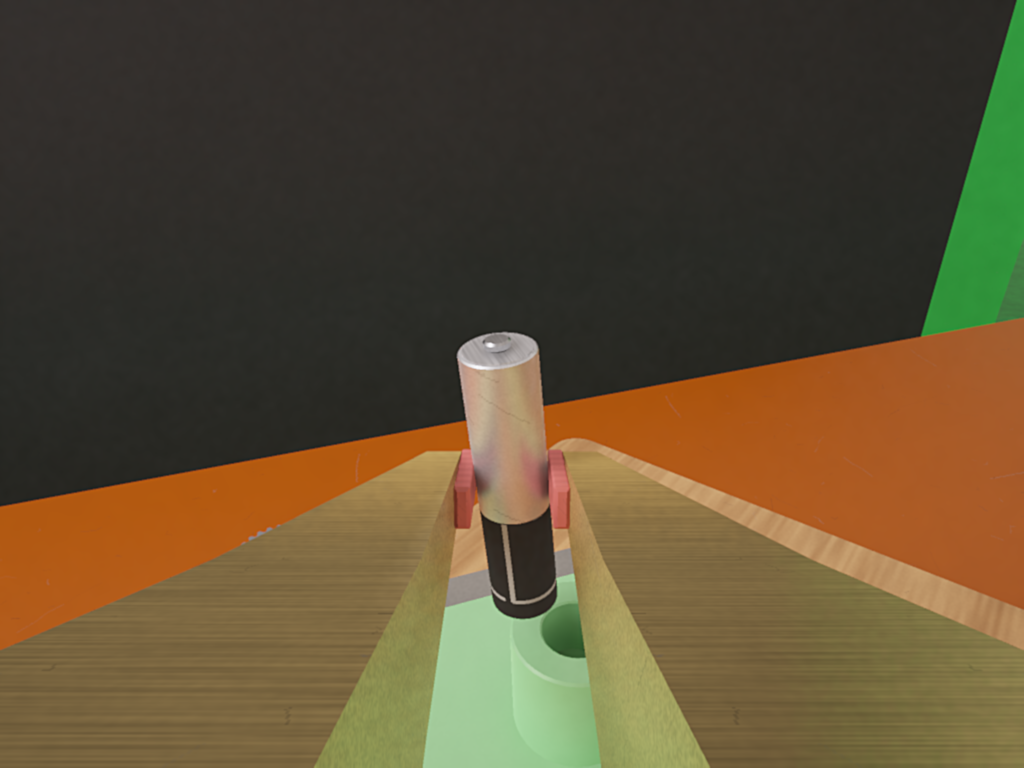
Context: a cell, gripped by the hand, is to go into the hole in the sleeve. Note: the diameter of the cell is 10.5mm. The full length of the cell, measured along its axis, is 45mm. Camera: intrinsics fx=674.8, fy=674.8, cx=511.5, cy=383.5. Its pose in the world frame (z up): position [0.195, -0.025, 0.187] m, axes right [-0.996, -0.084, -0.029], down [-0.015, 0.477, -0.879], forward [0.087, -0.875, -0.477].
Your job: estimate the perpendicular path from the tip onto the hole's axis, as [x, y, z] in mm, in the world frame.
[-8.2, -0.3, 0.0]

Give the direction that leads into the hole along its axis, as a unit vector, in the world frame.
[0.00, 0.00, -1.00]

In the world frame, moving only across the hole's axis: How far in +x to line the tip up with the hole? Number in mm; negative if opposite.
-8

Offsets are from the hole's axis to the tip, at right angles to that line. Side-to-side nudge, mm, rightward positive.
8 mm

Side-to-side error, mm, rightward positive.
-8 mm

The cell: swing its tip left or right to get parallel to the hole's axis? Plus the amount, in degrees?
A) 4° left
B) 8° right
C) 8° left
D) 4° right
A
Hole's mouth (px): (575, 628)
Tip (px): (525, 595)
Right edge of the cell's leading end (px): (556, 594)
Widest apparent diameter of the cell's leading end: 63 px
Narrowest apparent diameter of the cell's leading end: 47 px
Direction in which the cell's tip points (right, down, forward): [0.09, 0.88, 0.47]
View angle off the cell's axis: 44°
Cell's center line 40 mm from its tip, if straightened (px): (519, 374)
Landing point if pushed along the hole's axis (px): (525, 627)
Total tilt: 4°
